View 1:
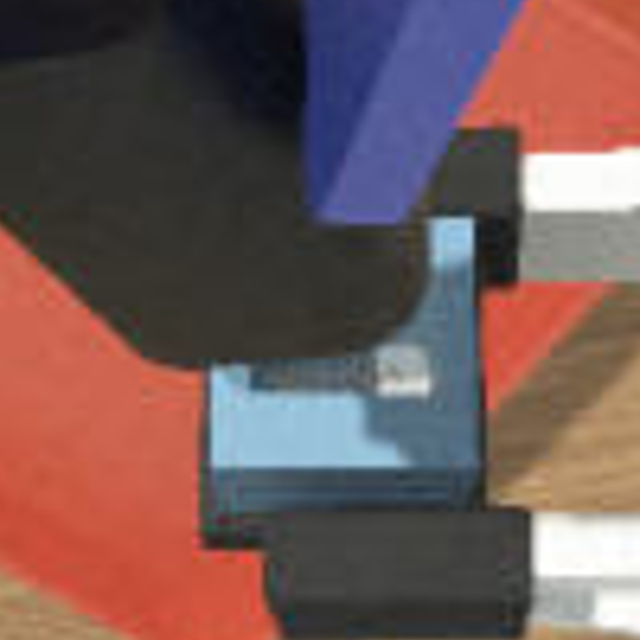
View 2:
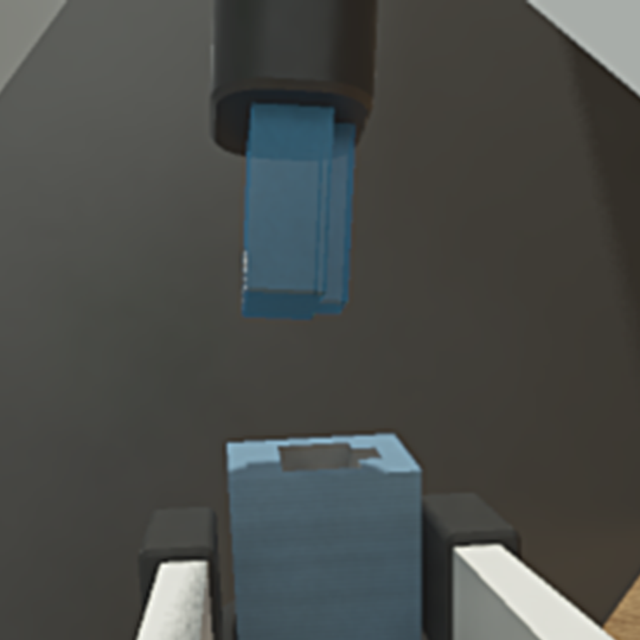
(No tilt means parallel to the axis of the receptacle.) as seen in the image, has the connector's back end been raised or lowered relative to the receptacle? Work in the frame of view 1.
it's been raised.
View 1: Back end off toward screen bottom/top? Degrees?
Toward screen top, 5°
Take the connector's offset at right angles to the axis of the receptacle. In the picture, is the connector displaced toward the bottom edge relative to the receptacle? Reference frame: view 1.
Yes
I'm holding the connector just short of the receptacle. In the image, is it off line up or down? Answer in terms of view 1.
down
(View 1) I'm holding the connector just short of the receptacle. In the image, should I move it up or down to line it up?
up
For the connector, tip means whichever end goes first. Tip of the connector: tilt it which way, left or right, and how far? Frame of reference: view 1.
15° to the left
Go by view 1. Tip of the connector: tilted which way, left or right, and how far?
15° to the right
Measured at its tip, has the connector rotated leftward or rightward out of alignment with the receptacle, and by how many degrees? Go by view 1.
Rightward, 15°
